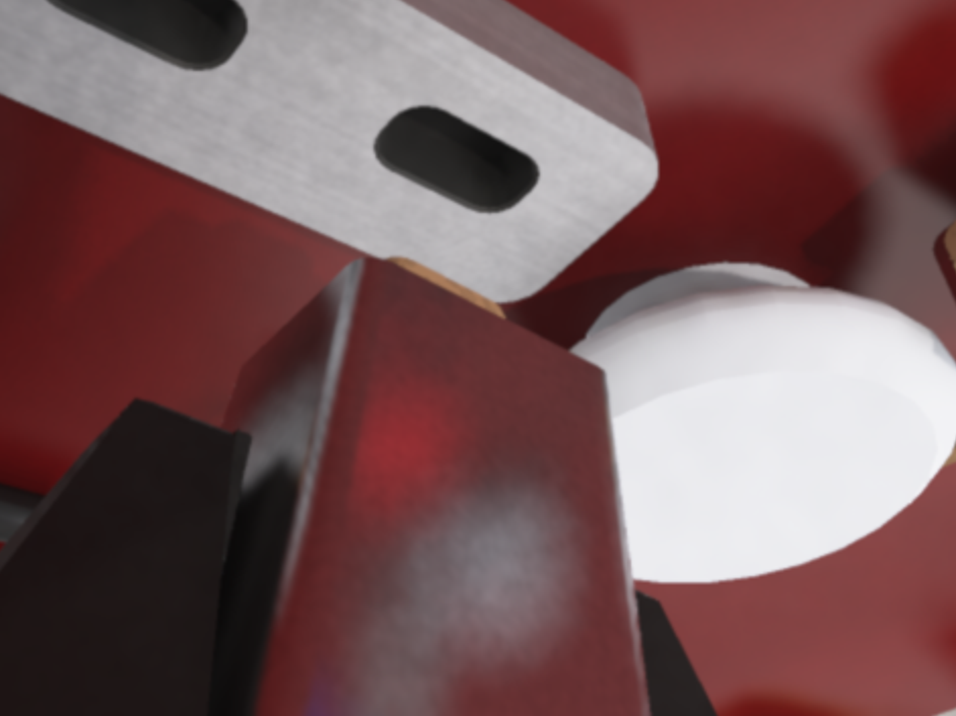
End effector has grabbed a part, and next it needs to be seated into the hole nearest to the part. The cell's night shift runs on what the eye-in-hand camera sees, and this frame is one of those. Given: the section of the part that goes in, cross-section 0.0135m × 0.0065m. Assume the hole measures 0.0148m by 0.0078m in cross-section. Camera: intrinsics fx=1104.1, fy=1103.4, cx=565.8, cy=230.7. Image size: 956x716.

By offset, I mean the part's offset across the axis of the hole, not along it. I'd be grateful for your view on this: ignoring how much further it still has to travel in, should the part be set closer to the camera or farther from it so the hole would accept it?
farther

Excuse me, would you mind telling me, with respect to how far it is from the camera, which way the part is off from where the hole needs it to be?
Too near the camera

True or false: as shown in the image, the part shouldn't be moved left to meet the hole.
True

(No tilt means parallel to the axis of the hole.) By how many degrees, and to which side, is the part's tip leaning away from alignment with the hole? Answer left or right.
6 degrees, right
